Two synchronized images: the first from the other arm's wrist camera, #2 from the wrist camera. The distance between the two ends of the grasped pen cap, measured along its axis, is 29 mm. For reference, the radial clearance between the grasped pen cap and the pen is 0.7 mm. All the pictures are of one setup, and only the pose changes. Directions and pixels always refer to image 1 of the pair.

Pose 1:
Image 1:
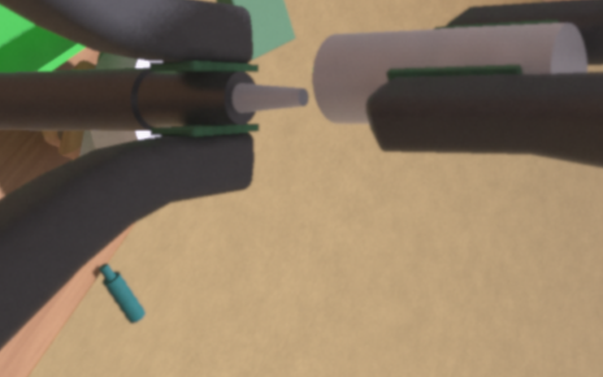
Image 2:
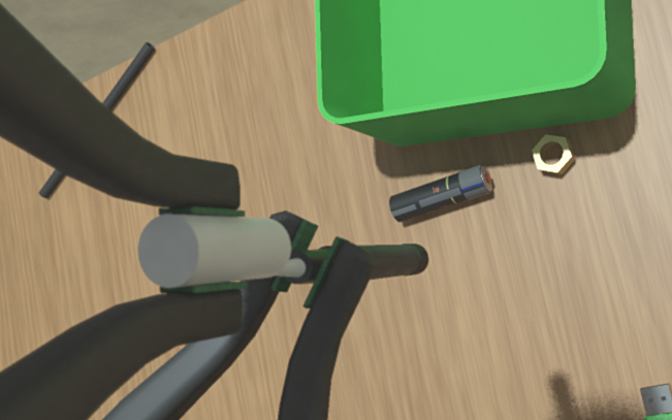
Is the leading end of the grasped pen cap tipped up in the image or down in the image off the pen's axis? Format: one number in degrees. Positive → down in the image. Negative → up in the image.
0
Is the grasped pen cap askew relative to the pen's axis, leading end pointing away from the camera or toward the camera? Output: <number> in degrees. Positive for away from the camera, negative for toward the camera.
0
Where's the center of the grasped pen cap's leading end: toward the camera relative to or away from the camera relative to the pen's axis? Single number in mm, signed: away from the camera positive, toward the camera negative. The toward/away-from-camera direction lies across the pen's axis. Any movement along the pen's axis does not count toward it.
3
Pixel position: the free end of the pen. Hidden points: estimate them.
[303, 97]
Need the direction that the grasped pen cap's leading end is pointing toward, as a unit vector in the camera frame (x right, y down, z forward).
[-0.86, 0.01, 0.52]
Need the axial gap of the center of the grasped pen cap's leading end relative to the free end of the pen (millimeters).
2

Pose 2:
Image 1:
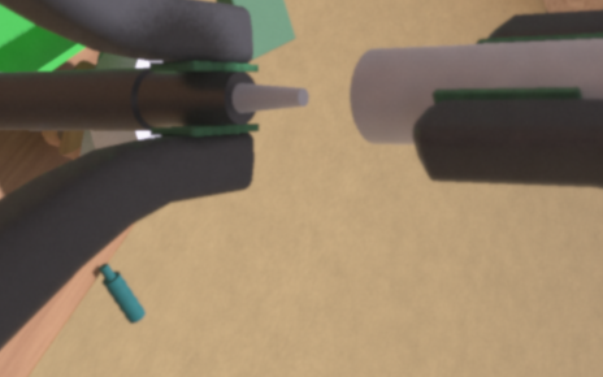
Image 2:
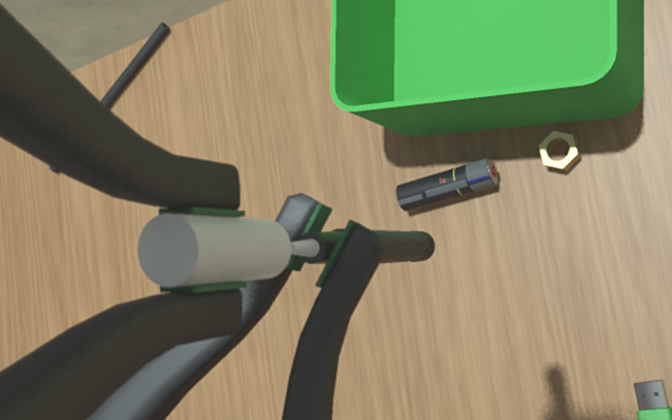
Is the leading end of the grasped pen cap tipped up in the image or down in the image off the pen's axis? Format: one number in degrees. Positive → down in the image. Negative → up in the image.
0
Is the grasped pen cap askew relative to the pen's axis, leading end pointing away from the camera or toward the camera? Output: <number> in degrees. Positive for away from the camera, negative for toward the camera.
0
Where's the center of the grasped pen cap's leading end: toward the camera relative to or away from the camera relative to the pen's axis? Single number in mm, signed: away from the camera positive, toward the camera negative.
0
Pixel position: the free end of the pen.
[303, 97]
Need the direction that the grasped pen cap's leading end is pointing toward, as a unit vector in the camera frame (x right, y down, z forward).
[-0.86, 0.02, 0.51]
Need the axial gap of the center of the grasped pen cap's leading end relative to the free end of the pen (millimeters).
10

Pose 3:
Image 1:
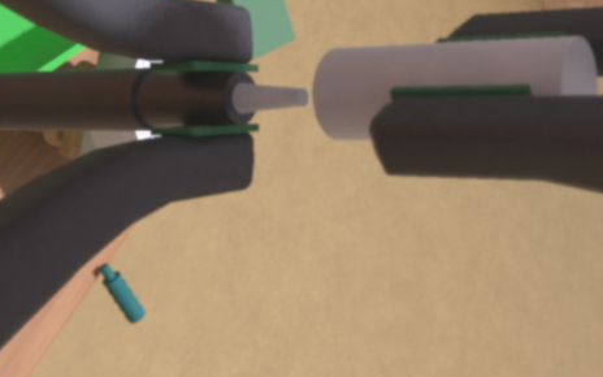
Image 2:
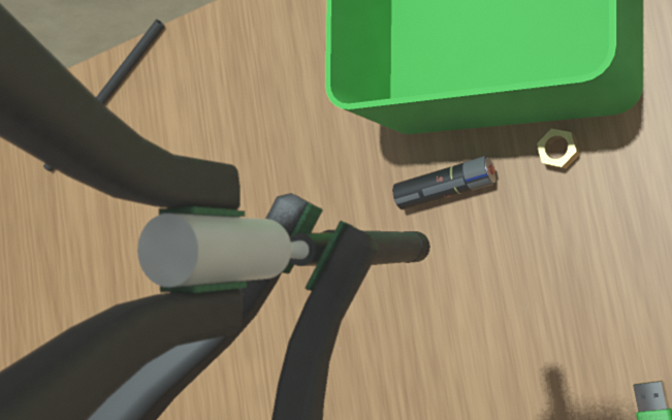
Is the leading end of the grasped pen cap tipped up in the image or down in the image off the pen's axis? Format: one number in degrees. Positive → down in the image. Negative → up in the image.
0
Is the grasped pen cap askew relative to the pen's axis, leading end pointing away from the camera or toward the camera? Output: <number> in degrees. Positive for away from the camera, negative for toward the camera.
0
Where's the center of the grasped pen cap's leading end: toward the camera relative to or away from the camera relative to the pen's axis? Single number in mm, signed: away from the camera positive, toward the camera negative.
0
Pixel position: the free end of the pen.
[303, 97]
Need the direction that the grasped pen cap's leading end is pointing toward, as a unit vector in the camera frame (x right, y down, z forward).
[-0.86, 0.02, 0.51]
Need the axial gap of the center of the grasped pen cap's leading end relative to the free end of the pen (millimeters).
5

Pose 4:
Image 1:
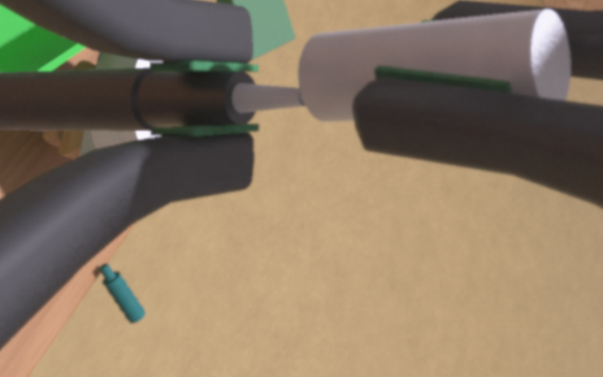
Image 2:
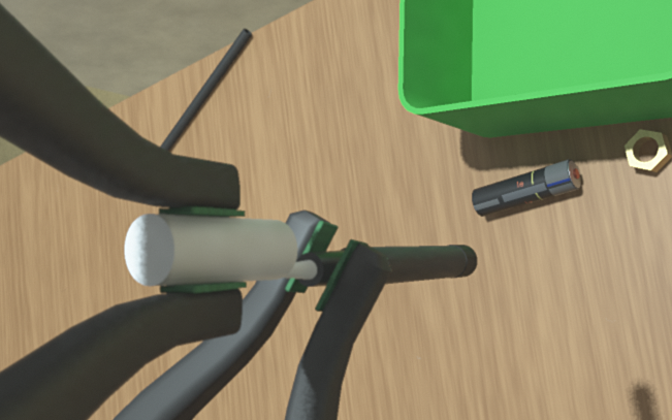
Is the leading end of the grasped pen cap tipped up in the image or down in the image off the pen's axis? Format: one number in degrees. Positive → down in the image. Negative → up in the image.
2
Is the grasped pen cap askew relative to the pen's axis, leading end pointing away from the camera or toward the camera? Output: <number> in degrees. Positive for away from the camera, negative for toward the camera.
1
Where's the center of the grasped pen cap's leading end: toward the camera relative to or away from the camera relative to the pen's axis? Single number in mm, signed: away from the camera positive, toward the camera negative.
3
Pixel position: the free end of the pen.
[303, 97]
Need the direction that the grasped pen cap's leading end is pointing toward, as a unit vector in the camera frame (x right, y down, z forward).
[-0.85, 0.05, 0.52]
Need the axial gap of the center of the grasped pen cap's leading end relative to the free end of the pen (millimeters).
1

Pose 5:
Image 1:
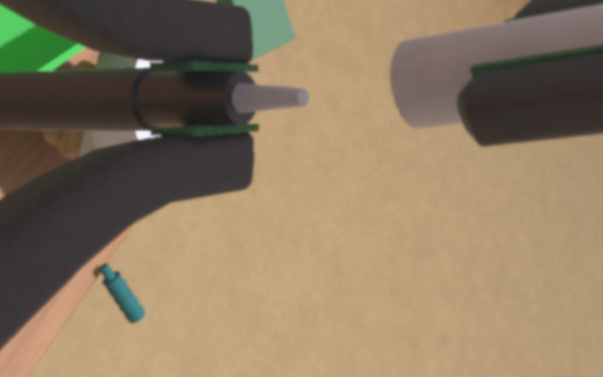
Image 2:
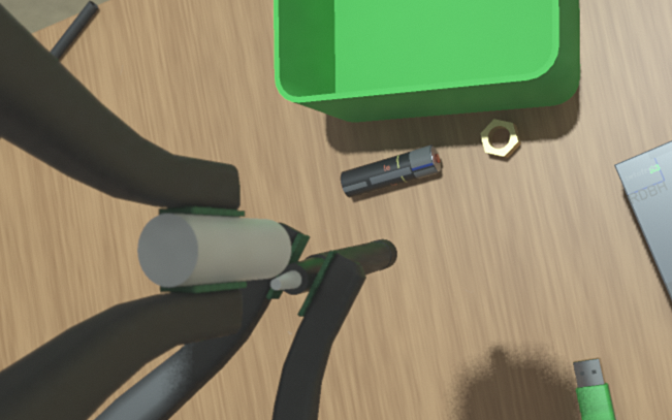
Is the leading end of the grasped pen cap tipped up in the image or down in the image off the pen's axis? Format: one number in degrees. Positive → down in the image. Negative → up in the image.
7
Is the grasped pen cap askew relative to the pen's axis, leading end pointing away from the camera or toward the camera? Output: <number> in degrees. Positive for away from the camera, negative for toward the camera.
0
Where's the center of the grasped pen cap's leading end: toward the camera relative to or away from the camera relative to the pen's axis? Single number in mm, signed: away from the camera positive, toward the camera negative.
8
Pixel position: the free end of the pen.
[303, 97]
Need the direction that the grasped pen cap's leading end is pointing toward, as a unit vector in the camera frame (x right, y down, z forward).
[-0.85, 0.13, 0.50]
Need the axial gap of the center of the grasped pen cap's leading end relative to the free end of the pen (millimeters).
10

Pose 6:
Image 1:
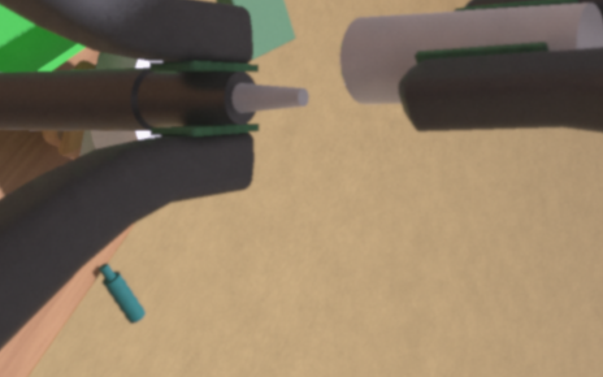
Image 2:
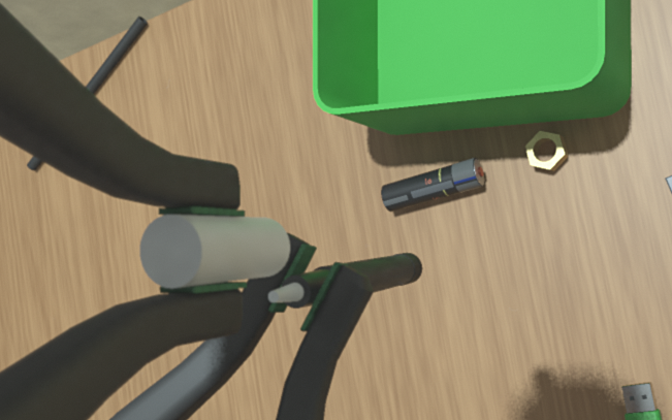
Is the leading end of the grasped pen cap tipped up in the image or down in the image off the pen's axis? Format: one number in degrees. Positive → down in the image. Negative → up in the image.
0
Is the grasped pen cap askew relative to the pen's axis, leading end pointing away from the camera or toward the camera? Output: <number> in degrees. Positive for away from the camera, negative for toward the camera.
-1
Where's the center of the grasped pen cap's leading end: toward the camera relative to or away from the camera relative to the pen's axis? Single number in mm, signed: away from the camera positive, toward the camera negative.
8
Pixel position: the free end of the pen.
[303, 97]
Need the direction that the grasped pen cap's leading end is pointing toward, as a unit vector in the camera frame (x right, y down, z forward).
[-0.87, 0.02, 0.50]
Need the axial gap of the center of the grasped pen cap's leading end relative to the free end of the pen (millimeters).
3
